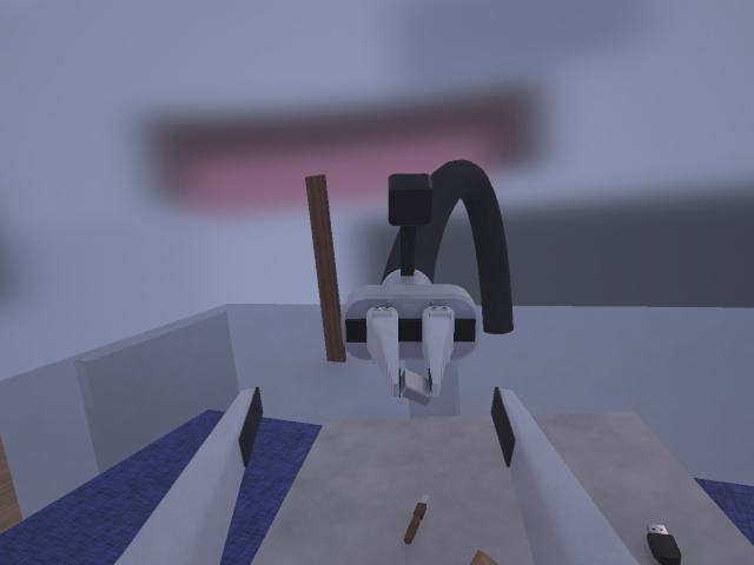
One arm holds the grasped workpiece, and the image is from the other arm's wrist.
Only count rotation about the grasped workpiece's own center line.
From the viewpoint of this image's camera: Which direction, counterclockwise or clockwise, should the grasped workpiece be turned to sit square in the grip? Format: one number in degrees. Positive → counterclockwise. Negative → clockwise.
25
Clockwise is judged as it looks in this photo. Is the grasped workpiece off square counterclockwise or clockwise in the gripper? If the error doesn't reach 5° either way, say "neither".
Clockwise
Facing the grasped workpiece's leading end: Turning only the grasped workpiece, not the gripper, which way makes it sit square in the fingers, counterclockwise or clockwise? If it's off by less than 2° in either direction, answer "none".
Counterclockwise
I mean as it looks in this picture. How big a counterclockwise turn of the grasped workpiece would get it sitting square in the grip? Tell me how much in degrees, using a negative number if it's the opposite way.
25
